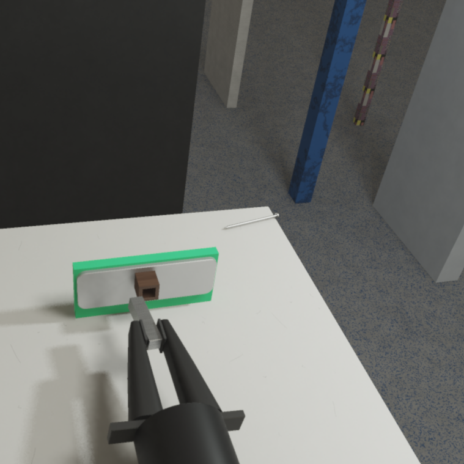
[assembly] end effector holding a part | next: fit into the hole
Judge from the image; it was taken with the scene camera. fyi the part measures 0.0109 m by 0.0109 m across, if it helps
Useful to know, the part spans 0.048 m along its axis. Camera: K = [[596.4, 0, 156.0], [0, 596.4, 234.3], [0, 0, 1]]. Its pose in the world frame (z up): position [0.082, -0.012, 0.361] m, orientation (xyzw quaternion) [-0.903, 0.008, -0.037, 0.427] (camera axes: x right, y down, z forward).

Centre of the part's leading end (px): (134, 301)
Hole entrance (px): (148, 293)
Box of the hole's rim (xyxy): [142, 287, 155, 298]
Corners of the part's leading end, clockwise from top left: (130, 297), (141, 296), (139, 305), (128, 306)
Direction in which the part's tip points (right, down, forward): [-0.34, -0.61, 0.72]
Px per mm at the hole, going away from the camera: 0.8
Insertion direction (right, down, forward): [-0.23, -0.63, 0.74]
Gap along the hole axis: 11.7 mm
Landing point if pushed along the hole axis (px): (132, 291)
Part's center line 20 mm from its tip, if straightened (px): (140, 319)
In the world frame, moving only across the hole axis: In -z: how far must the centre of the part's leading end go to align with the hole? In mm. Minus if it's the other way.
4.6
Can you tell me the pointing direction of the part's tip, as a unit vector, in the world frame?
[-0.30, 0.95, -0.01]
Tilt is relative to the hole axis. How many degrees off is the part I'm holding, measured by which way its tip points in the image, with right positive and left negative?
-7°
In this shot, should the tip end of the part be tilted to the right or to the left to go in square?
It should be tilted to the right.
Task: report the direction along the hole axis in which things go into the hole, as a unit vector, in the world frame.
[-0.18, 0.98, 0.00]
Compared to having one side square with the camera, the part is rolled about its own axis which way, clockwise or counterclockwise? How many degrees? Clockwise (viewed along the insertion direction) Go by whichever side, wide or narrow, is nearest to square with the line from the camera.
26 deg clockwise
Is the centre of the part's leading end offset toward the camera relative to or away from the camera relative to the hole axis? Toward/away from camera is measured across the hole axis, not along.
Toward
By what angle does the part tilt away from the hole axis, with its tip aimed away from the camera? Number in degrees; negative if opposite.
-1
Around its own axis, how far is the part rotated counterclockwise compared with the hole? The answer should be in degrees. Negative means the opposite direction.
-7
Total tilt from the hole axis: 7 deg
